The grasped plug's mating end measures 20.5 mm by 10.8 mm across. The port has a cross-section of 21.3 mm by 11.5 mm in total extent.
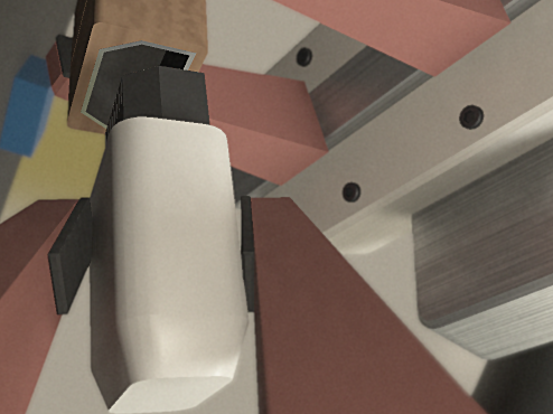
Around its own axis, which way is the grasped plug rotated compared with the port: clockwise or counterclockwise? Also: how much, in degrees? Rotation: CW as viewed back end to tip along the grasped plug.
2° counterclockwise
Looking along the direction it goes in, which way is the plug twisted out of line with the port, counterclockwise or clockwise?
It's twisted 2° counterclockwise out of line.
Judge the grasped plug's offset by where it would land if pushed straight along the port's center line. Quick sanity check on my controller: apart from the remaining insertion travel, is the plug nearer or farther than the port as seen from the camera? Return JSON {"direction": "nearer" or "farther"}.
{"direction": "nearer"}
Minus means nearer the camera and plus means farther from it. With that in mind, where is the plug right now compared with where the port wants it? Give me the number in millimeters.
-1.4 mm
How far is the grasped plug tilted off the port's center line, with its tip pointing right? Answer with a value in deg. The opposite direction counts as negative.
-3
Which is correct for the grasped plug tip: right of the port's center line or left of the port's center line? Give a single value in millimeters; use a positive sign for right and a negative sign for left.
2.5
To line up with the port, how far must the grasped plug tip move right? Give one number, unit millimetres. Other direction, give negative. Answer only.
-2.5
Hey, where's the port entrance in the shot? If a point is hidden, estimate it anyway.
(132, 91)
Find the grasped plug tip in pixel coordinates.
(149, 110)
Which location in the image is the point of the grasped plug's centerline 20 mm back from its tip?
(156, 231)
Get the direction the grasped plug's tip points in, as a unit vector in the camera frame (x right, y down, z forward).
[-0.12, -0.91, 0.41]
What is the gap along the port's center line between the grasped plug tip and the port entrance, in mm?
4.4
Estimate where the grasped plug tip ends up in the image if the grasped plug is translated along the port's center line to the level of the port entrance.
(149, 86)
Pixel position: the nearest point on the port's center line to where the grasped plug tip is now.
(131, 115)
